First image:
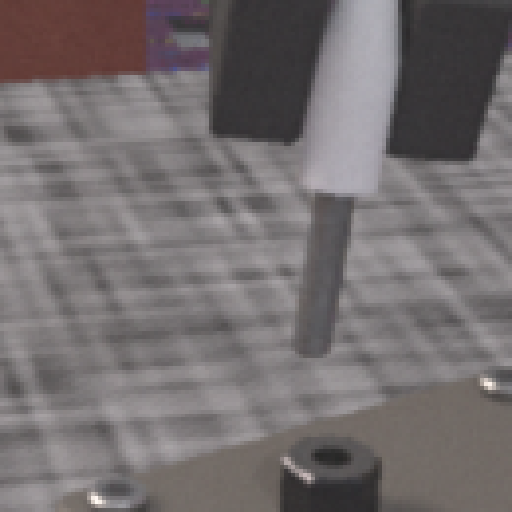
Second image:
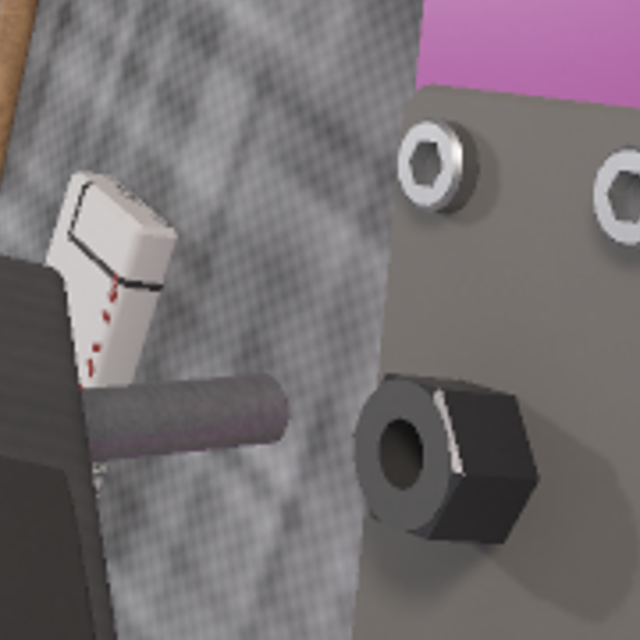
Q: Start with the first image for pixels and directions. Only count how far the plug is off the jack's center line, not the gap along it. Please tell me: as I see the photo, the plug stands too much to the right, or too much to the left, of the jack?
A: Too much to the left
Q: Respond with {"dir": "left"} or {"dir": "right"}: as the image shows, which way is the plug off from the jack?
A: {"dir": "left"}
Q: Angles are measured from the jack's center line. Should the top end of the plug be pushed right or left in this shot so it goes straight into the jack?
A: Left.
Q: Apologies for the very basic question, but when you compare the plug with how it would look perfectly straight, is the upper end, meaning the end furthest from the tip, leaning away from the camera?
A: Yes
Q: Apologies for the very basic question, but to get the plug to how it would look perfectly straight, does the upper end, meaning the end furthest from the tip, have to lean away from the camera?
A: No
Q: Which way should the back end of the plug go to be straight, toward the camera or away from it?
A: Toward the camera, by 5°.
